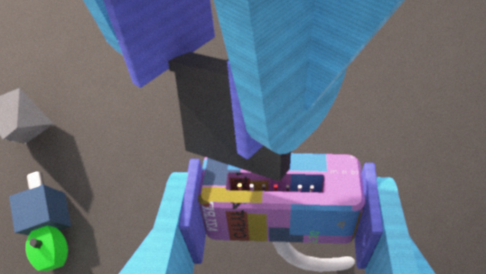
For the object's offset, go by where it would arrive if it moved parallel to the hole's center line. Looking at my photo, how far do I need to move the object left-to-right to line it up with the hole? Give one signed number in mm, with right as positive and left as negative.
+9 mm
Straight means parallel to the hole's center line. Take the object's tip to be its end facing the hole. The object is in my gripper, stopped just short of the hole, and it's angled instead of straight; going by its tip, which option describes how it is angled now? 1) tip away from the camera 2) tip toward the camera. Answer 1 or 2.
2
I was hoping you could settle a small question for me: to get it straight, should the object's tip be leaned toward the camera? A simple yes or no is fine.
No
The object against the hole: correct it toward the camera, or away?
away
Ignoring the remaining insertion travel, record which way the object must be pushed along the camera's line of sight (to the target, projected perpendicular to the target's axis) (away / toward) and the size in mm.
Away, 2 mm
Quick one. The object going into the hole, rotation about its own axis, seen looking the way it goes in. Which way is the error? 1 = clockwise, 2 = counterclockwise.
1
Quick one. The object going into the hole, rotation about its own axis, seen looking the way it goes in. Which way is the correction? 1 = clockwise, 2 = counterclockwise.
2
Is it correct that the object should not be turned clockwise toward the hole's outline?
Yes
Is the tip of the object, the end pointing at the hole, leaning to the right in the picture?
No
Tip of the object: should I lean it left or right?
Right.
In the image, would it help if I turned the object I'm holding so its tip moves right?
Yes
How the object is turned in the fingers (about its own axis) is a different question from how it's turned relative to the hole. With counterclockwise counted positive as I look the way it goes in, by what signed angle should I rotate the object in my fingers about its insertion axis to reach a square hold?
-11°
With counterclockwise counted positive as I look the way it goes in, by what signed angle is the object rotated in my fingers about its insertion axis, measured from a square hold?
11°
